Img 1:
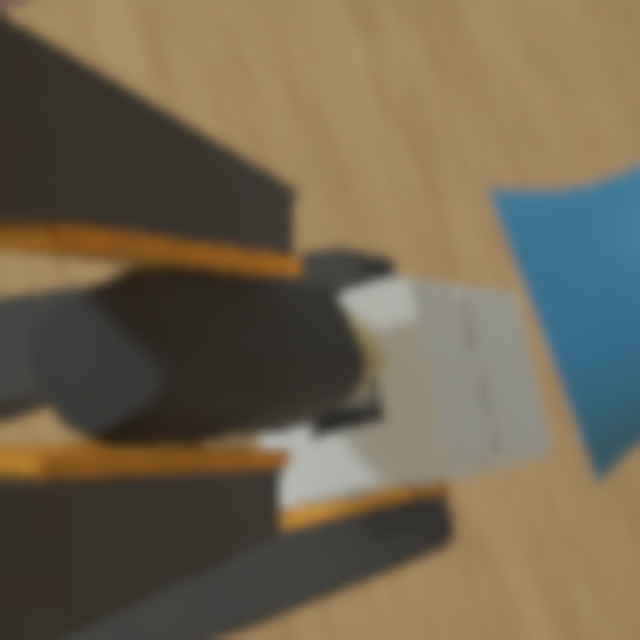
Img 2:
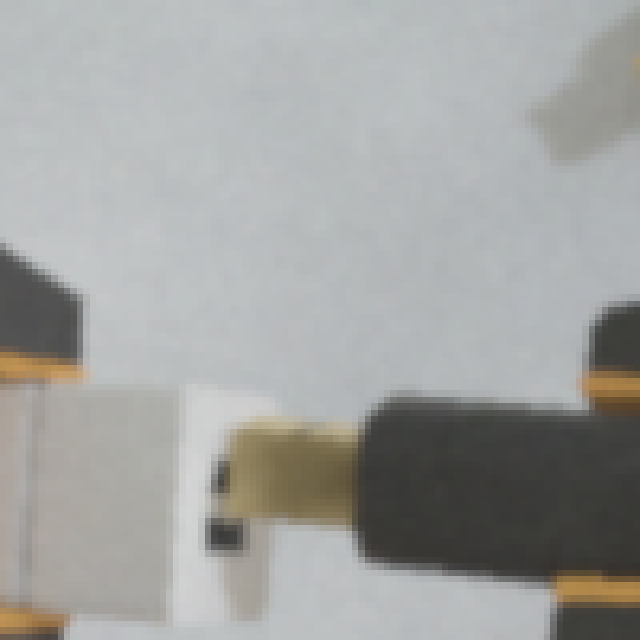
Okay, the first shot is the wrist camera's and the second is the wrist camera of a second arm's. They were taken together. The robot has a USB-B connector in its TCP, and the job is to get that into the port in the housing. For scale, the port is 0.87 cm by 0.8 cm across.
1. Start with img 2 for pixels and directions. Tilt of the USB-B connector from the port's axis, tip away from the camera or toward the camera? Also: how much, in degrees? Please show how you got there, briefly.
If it were straight, the USB-B connector would be seen about 66° from end-on
It's seen about 69° from end-on
Its tail end leans 69 - 66 = 3° away from the camera, so its tip points toward the camera
Answer: 3° toward
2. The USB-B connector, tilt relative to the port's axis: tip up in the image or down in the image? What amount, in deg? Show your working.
Tip at (244, 463)
30 mm back along its center line: (590, 499)
If it were straight, that would be at (587, 480)
The difference has a component of 18.7 px down in the image
At about 12.77 px/mm, that's 18.7 / 12.77 = 1.5 mm
Its tail end leans asin(1.5 / 30) = 3° that way, so its tip points up in the image
Answer: 3° up
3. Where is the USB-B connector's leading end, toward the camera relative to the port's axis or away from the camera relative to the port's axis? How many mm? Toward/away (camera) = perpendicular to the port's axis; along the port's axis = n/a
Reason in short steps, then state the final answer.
Img 2: tip at (244, 463), port at (227, 507)
Img 1: tip at (341, 353), port at (340, 392)
Let g be the gap along the axis, d the offset away from img 2's camera, and s the offset downward in img 2
s ≈ -3.7 mm
In img 2 it looks 1.1 mm out along the axis: 0.91 g + 0.41 d = 1.1
In img 1 it looks 0.0 mm out along the axis: 0.43 g - 0.87 d - 0.25 s = 0.0
Solving: g = 0.6 mm, d = 1.4 mm
Answer: 1.4 mm away
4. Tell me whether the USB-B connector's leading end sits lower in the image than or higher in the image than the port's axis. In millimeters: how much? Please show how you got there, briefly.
Tip at (244, 463), port at (227, 507)
Gap along the axis ≈ 0.7 mm
Pushed straight in, it lands at (236, 463)
Its miss has a component of 44.2 px up in the image
Scale that way ≈ 11.91 px/mm
Offset = 44.2 / 11.91 = 3.7 mm
Answer: 3.7 mm higher
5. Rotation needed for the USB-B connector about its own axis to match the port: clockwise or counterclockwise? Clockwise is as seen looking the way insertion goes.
clockwise
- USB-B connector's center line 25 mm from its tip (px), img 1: (239, 355)
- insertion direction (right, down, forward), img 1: [0.63, 0.06, 0.78]
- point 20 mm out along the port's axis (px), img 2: (453, 520)
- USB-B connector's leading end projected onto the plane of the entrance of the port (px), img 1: (343, 353)
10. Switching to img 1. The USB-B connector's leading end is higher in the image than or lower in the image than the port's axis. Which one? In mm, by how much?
3.9 mm higher
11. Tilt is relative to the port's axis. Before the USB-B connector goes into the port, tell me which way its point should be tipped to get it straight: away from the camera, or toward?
Toward
